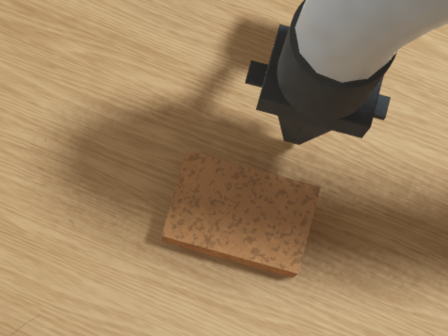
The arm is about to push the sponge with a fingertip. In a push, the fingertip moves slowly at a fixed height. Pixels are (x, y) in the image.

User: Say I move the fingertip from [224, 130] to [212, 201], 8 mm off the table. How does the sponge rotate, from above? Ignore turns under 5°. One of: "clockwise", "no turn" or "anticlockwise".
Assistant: anticlockwise
